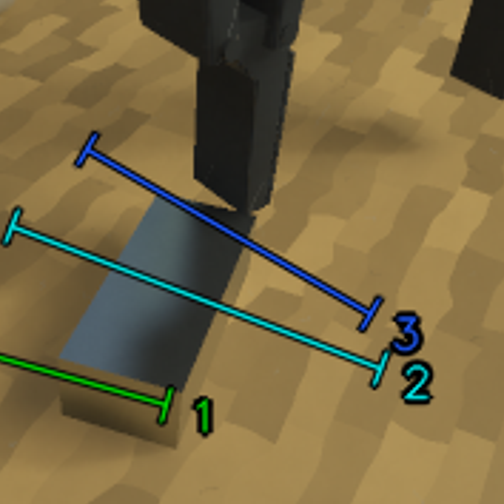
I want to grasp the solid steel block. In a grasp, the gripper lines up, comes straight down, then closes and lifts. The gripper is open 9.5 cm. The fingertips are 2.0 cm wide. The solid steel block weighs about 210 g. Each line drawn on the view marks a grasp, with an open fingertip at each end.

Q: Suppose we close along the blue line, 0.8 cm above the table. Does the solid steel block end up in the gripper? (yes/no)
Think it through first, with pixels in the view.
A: Open fingertips: (86, 149) and (370, 314)
Way in: clear.
The fingers overlap it by 0.9 cm from their tips.
They meet a corner or a slope.
That's too steep for friction to hold.
Answer: no
